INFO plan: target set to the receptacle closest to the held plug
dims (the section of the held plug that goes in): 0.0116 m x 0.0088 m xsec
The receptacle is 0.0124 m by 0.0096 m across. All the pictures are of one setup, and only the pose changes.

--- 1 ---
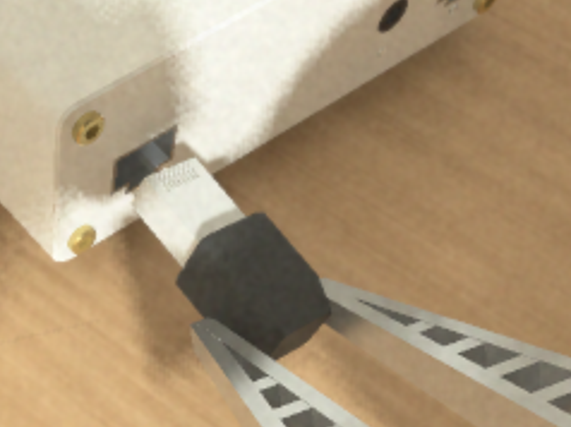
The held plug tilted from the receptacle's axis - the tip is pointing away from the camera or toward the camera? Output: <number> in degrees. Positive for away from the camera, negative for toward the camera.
-7
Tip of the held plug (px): [161, 179]
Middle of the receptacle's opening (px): [144, 159]

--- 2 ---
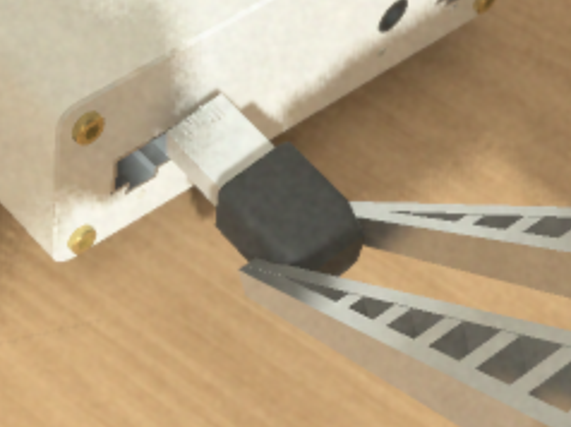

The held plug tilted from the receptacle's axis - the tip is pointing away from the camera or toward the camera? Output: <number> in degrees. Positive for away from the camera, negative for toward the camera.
-3
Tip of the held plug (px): [192, 123]
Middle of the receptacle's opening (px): [144, 159]

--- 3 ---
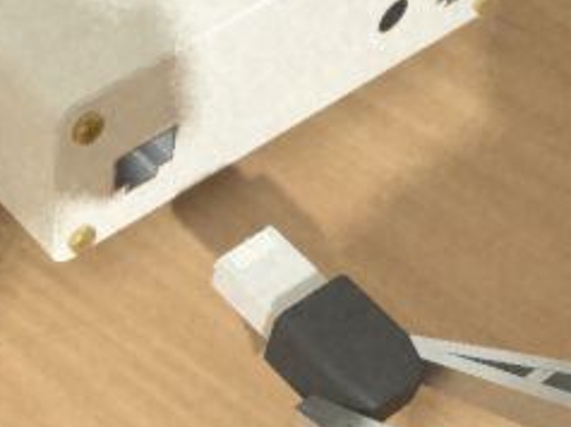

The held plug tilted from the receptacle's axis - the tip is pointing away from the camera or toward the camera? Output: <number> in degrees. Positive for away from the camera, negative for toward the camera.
0
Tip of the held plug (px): [240, 254]
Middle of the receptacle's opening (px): [144, 159]

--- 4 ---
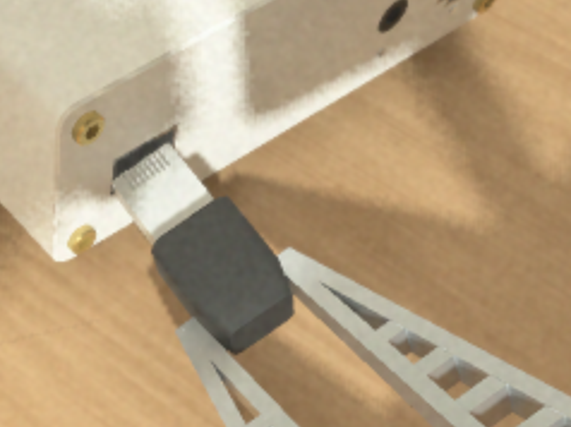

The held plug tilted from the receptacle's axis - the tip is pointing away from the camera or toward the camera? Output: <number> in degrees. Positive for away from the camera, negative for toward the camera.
0
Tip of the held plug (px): [142, 170]
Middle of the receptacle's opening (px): [144, 159]

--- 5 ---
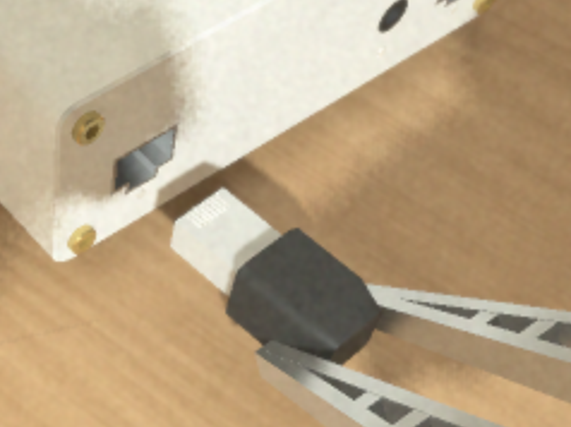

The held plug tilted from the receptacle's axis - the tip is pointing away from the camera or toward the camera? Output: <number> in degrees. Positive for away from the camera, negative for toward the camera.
-3
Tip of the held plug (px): [195, 216]
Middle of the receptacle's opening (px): [144, 159]

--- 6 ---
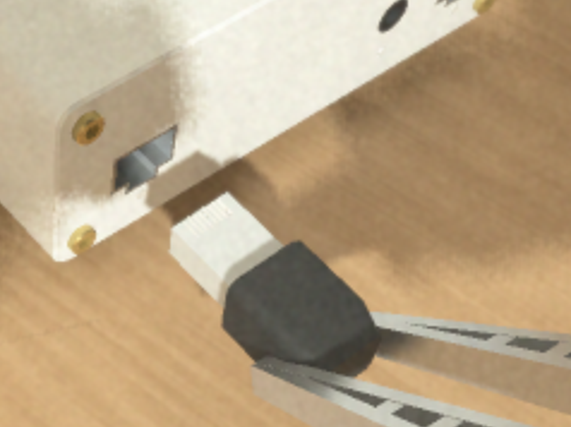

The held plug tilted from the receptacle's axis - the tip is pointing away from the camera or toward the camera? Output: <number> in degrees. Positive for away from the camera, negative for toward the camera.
0
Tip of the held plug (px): [197, 221]
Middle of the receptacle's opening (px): [144, 159]

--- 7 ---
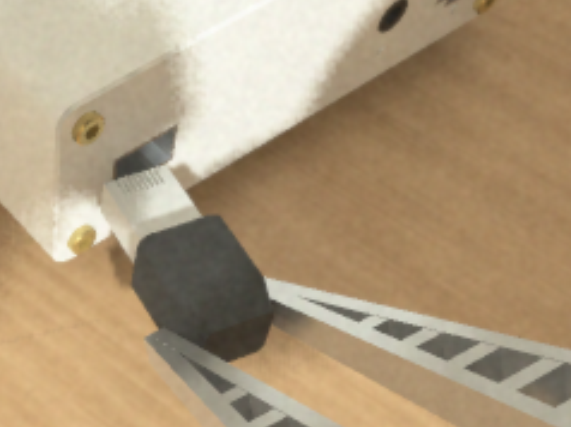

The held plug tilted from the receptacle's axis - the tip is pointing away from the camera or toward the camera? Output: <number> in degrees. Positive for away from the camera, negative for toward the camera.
9
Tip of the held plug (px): [132, 187]
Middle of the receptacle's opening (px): [144, 159]

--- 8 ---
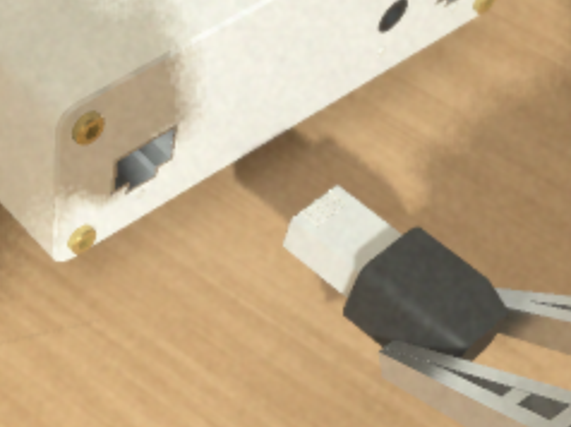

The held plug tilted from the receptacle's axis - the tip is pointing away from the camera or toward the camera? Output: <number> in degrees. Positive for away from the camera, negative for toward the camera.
-3
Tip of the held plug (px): [309, 214]
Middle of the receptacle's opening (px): [144, 159]
